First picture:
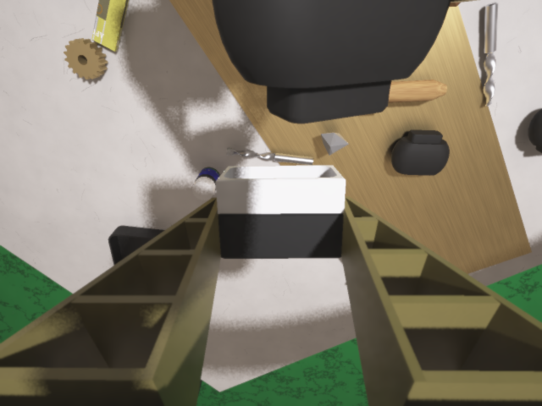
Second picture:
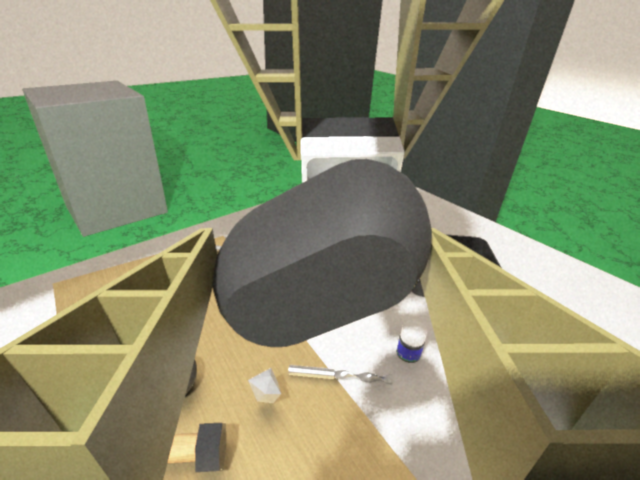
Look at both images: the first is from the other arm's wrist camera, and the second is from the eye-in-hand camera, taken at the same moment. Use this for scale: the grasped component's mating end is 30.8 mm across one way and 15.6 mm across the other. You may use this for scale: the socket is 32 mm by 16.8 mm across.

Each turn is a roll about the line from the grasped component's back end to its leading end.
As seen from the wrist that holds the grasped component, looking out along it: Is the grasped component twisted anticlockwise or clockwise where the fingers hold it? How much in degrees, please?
30° anticlockwise
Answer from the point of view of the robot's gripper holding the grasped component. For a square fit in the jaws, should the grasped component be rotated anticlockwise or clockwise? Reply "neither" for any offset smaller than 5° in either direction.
Clockwise
